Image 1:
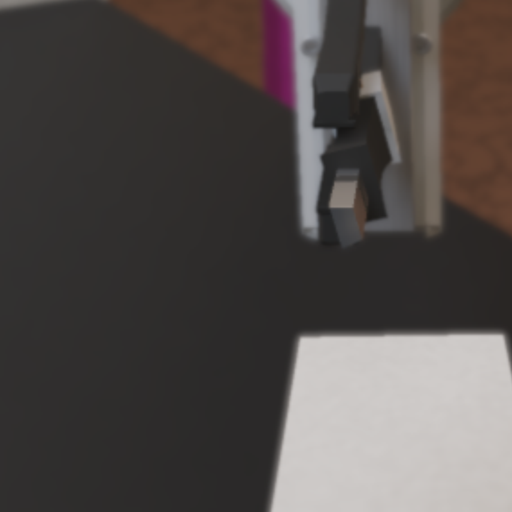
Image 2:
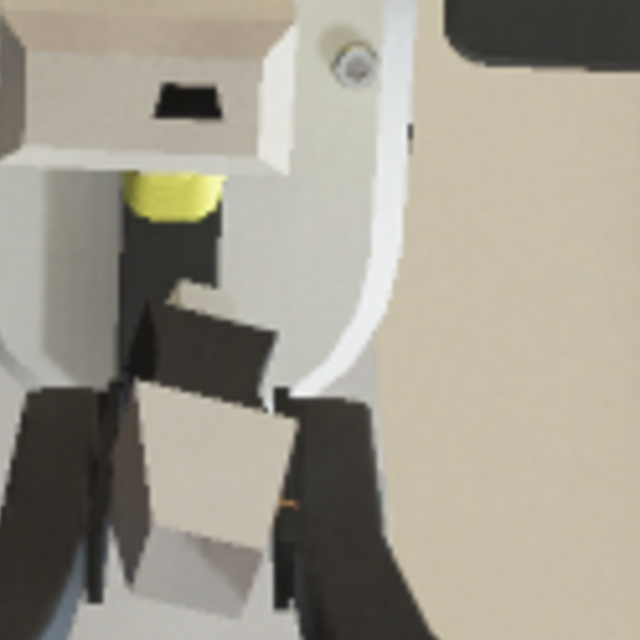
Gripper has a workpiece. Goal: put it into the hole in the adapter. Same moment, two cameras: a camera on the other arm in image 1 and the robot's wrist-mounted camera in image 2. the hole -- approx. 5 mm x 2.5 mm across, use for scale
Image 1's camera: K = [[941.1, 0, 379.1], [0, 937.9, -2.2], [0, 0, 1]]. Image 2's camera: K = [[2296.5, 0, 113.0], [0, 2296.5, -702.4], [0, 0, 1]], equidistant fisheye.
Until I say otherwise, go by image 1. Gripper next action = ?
Swing the workpiece's rear end 2 degrees left, pivoting on its leading end. Turn it 14 degrees counterclockwise, as seen from its rear end. Shift the workpiece 5.4 mm right and 1.4 mm away from the camera. Then guide it straight in.
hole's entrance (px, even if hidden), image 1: [408, 420]
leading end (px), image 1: [346, 226]
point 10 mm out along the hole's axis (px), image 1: [406, 336]
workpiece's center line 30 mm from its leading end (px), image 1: [366, 116]
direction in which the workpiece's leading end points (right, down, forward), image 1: [-0.05, 0.22, -0.97]
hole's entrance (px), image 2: [188, 102]
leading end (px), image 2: [202, 300]
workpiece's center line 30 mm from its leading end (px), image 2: [198, 499]
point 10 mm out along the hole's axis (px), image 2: [185, 145]
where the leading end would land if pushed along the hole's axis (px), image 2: [208, 167]
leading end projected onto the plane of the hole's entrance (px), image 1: [329, 399]
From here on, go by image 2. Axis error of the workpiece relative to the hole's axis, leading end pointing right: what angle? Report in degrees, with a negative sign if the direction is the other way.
-1
